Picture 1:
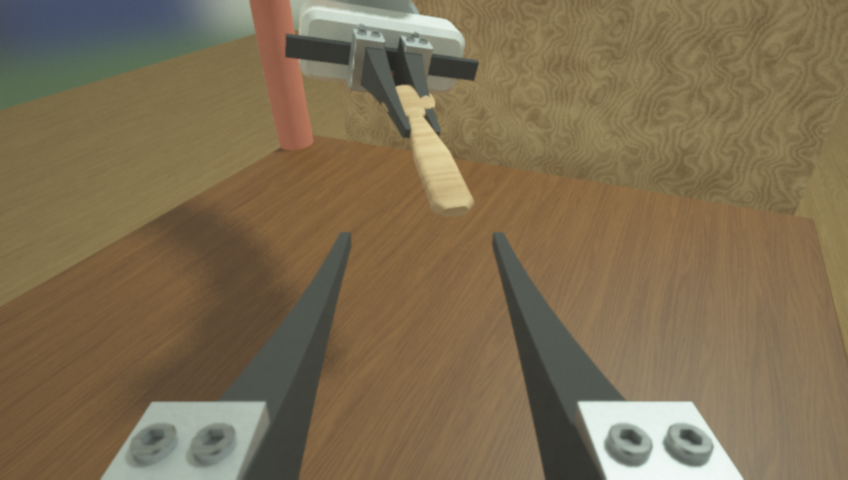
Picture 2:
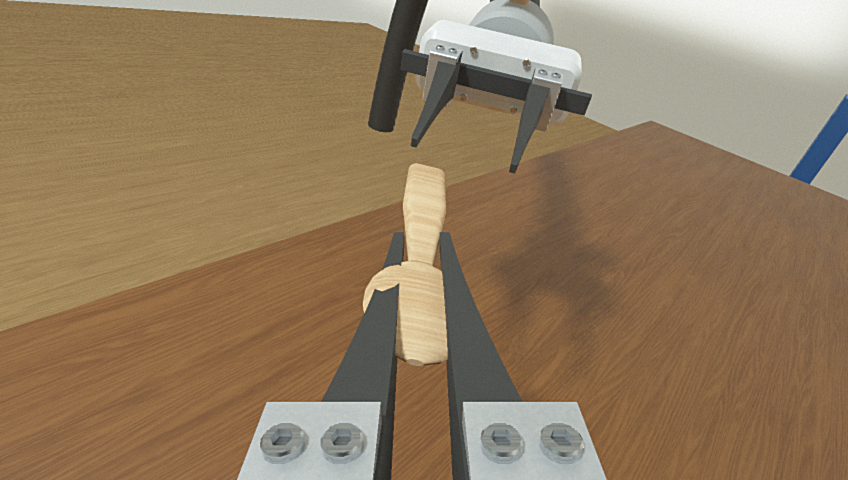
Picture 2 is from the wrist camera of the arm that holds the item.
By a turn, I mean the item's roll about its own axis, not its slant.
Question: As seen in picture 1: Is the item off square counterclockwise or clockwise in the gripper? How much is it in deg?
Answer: counterclockwise, 14°

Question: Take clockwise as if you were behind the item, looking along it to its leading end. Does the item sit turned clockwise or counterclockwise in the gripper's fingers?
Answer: clockwise

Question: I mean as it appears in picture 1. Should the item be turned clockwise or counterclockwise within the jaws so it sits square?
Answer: clockwise
